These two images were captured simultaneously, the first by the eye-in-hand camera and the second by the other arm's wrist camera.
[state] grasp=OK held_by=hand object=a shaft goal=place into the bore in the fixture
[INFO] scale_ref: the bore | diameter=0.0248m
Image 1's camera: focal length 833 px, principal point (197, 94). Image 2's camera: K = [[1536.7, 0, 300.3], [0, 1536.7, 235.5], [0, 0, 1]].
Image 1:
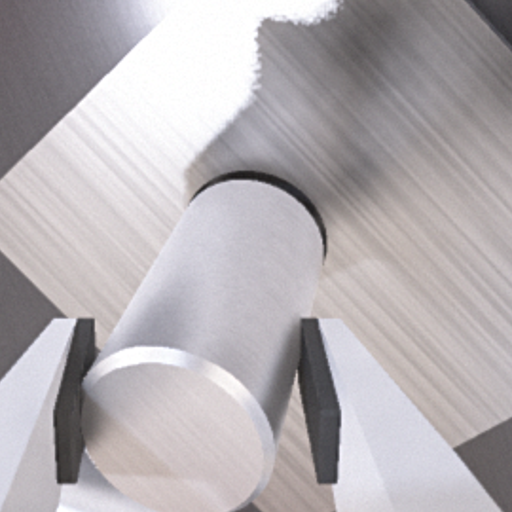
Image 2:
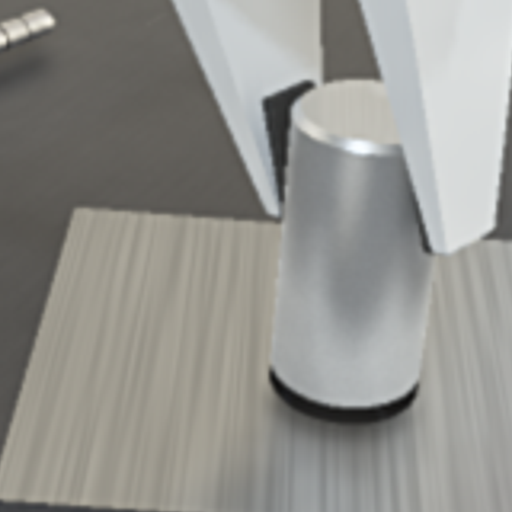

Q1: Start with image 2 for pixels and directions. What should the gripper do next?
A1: It's lined up and straight, so guide it straight in.
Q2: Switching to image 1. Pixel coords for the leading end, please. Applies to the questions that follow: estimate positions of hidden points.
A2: (251, 243)
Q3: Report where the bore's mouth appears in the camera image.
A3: (253, 237)
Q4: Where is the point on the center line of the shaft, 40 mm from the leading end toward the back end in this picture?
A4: (184, 404)
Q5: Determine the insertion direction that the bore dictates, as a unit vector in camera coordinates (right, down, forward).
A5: [0.26, -0.34, 0.90]
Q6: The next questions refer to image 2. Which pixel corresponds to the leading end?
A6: (344, 367)
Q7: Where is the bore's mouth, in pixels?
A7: (343, 379)
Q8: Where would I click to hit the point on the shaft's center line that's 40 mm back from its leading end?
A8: (369, 149)
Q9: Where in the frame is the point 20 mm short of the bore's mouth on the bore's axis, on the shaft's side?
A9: (355, 275)
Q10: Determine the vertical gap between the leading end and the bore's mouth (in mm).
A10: 2.3 mm
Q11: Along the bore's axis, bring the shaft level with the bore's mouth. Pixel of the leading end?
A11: (343, 379)
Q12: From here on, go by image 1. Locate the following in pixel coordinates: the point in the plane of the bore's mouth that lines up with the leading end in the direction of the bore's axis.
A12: (253, 236)
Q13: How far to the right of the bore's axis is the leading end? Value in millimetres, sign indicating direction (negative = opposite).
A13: 0.0
